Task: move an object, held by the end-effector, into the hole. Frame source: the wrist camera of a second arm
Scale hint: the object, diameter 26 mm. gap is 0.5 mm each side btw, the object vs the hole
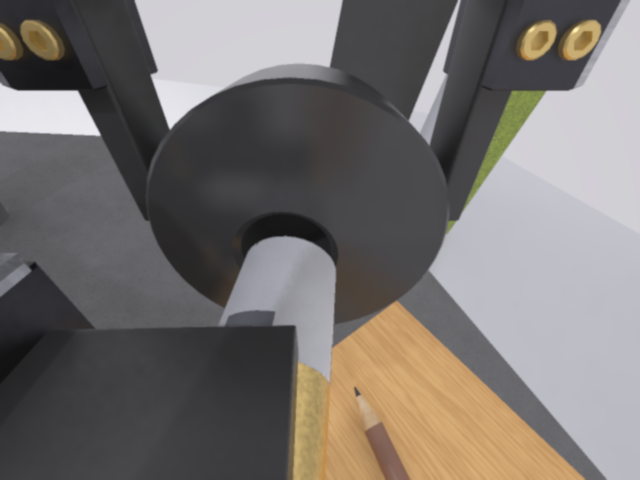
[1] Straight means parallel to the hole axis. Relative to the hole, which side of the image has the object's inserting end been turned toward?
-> Right
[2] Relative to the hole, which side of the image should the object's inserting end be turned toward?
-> Left
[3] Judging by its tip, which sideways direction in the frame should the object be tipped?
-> Left
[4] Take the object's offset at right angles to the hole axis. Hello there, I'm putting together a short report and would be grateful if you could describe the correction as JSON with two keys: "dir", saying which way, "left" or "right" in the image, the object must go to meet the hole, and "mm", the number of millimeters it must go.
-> {"dir": "left", "mm": 2}
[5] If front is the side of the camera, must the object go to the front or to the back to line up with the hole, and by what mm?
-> To the front, 2 mm.
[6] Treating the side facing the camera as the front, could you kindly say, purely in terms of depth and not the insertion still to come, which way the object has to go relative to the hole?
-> Toward the front
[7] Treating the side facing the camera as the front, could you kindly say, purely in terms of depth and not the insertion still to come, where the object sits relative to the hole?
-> Behind it
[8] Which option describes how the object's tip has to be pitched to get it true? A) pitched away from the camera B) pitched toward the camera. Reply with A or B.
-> A
